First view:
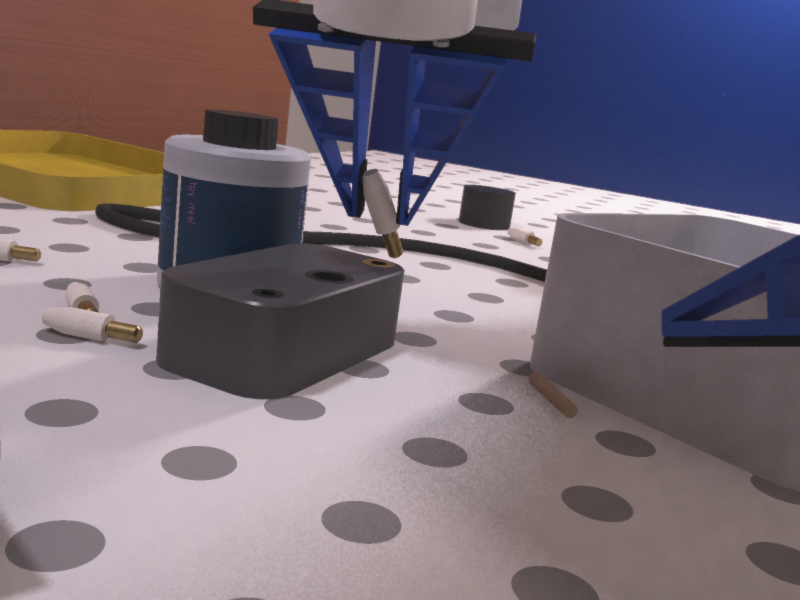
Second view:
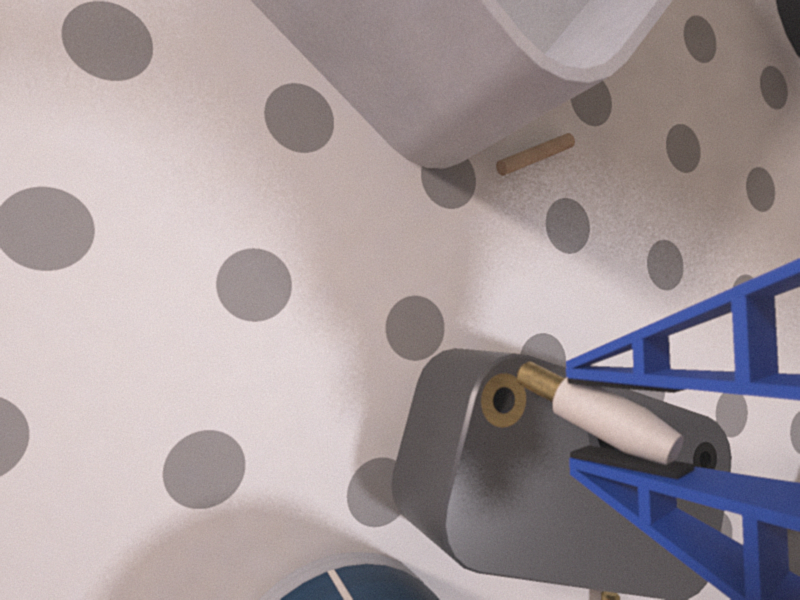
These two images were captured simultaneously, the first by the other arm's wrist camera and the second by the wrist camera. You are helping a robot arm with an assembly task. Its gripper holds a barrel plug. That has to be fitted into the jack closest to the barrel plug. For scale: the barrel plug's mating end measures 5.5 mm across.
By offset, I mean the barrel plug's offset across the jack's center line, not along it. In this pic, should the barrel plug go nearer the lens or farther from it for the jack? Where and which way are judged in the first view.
Farther
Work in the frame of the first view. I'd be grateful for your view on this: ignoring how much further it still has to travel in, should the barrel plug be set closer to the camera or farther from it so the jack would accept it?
farther
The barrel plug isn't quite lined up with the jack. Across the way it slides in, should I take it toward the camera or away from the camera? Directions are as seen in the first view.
away
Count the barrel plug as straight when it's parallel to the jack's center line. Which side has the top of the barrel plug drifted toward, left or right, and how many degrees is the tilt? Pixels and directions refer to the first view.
Left, 23°
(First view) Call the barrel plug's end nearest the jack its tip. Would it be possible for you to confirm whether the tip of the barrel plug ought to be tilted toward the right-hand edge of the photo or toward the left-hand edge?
It ought to be tilted toward the left-hand edge.
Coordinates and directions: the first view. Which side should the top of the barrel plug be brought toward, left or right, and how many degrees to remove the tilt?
Right, 23°
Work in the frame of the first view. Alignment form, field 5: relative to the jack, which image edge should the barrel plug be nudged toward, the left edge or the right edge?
Left edge
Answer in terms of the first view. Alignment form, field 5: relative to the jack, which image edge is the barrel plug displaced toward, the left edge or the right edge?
Right edge
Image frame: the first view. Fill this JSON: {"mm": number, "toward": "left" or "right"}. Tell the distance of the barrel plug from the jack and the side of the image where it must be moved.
{"mm": 6.1, "toward": "left"}
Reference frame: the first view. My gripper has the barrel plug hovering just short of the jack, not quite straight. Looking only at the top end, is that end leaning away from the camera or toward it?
Toward the camera.
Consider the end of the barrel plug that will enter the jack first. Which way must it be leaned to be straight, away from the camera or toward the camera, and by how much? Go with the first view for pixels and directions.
Toward the camera, 15°
